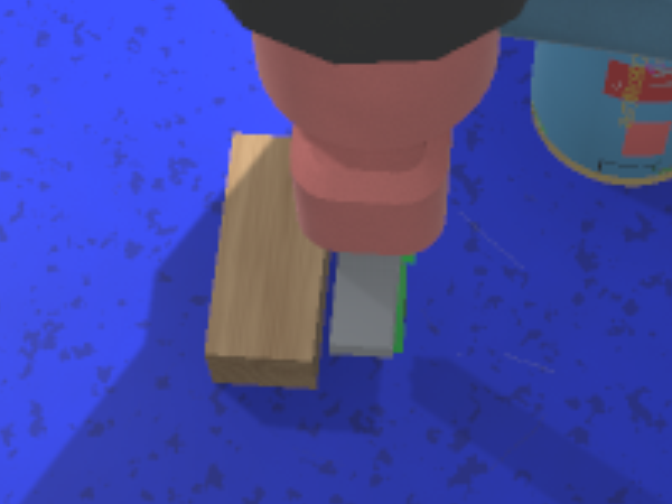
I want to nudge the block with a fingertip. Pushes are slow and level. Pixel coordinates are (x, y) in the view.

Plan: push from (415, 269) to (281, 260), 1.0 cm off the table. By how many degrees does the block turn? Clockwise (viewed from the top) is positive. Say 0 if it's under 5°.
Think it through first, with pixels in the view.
In the view, it goes mostly left.
The center of mass is at (274, 260).
The push's line passes through the center of mass.
Pushing left, through the center of mass, slides it with almost no turn.
Answer: 0
